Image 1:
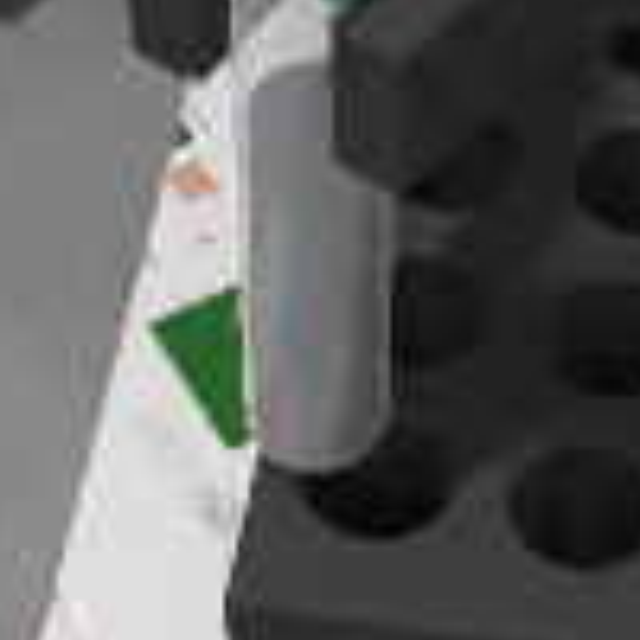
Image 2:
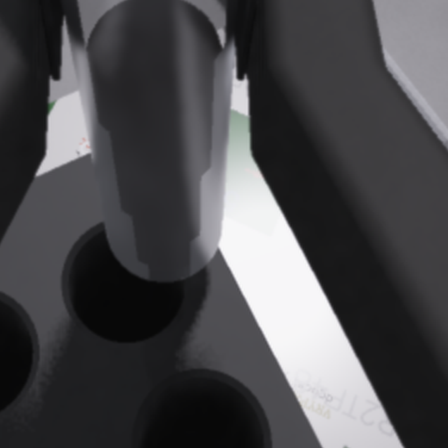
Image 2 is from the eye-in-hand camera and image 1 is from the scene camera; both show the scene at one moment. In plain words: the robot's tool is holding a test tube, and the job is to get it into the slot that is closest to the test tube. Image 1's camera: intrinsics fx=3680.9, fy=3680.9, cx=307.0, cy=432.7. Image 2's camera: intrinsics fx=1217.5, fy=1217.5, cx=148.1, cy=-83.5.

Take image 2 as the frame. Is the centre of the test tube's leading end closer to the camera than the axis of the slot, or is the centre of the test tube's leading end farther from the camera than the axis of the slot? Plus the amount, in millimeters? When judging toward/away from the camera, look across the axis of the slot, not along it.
Farther, 5 mm

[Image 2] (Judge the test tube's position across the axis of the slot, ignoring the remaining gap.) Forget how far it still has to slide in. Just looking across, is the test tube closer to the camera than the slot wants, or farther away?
farther away

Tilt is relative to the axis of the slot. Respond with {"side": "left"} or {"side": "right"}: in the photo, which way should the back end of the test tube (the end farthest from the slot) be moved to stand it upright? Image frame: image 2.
{"side": "right"}

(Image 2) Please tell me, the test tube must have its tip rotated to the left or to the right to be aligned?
To the left.
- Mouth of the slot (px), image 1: (380, 472)
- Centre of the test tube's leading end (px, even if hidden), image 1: (317, 415)
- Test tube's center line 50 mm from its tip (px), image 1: (314, 178)
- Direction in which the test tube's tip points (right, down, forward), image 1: [0.01, 0.55, 0.83]
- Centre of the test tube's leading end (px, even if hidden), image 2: (164, 224)
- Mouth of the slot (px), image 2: (126, 280)
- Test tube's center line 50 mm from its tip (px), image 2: (156, 97)
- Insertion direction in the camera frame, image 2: [0.00, 0.53, 0.85]
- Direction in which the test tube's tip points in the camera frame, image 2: [0.03, 0.53, 0.85]
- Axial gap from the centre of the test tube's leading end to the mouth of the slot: 14 mm
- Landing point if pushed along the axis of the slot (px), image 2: (163, 251)
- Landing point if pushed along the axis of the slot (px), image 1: (320, 475)

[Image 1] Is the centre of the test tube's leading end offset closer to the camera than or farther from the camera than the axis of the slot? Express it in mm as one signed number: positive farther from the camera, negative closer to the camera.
0

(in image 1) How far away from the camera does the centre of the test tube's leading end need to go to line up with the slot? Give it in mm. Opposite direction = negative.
0
